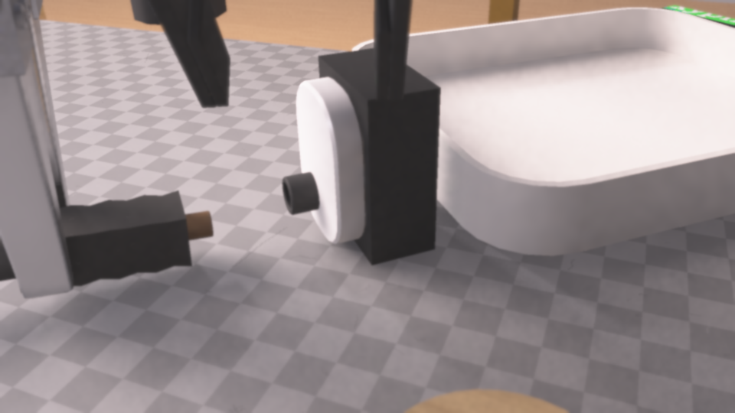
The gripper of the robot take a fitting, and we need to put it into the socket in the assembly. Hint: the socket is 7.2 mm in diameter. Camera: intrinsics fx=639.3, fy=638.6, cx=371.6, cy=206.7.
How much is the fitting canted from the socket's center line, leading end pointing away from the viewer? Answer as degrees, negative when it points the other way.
1
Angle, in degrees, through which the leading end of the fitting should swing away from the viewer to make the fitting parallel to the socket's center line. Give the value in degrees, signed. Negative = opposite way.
-1
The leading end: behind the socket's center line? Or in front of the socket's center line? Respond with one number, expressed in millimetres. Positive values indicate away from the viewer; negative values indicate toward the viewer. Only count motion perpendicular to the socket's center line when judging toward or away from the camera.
-1
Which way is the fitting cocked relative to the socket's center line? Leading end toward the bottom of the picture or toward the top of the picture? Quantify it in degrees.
3 deg down
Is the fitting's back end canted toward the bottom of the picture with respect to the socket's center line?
No
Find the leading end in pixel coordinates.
[211, 223]
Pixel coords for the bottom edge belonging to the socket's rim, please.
[289, 209]
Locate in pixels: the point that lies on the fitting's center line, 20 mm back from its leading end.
[127, 236]
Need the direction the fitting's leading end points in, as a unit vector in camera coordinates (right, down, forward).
[0.93, -0.15, 0.33]
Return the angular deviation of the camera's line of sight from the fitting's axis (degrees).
85
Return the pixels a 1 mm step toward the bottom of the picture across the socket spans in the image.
3.8
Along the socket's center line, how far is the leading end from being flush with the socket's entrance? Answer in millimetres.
20 mm
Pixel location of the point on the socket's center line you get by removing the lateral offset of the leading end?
[208, 212]
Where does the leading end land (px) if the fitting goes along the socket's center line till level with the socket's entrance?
[289, 206]
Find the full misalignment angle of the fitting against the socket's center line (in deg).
4
